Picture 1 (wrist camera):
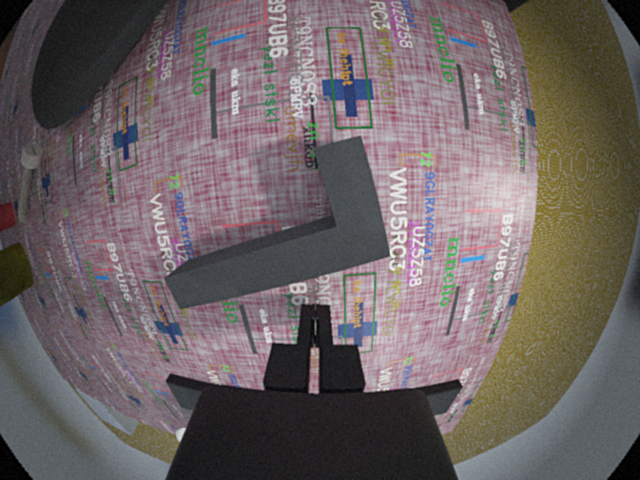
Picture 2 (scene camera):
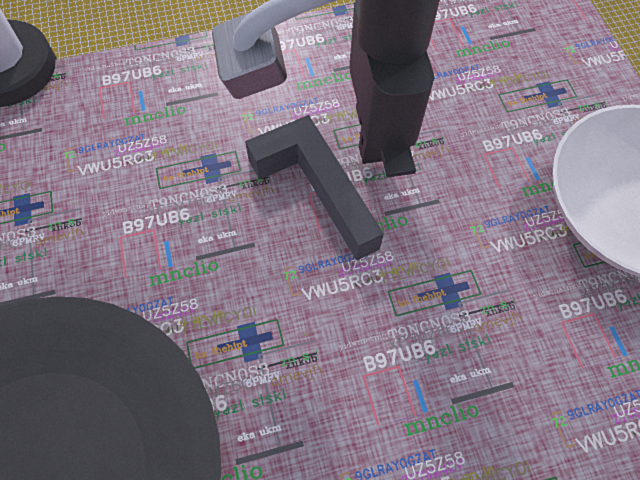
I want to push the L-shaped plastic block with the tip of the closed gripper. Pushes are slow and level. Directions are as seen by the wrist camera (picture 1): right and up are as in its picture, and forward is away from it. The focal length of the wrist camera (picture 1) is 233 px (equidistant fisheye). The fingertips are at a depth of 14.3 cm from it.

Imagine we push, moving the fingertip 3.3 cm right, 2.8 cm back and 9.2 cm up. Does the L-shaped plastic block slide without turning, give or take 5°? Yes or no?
No

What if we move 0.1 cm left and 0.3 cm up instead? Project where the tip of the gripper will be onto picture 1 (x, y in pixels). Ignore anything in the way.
(313, 314)
